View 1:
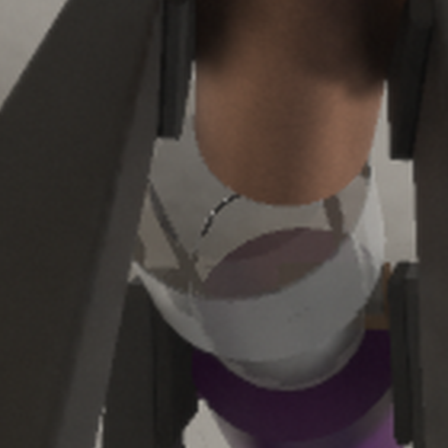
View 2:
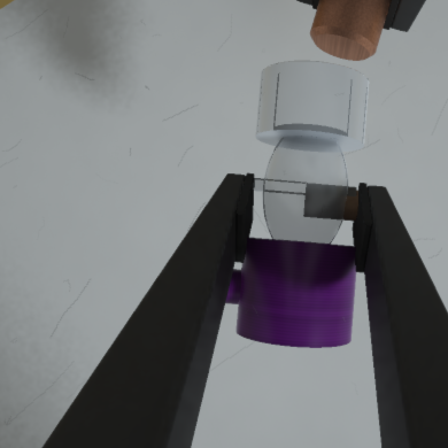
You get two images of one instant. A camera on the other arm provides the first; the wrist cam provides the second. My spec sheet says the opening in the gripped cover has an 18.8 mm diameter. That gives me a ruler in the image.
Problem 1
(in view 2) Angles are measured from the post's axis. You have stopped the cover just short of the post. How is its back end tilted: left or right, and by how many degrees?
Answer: Right, 12°

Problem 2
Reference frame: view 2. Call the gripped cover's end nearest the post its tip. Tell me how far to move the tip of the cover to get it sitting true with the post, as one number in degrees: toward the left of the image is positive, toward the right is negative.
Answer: -12°

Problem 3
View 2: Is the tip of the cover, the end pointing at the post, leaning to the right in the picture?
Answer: No

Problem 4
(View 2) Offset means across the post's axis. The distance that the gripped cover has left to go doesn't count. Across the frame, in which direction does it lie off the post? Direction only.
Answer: left

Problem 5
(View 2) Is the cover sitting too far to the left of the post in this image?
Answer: Yes

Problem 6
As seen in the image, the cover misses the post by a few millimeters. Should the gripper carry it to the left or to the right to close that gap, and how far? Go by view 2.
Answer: To the right, 4.1 mm
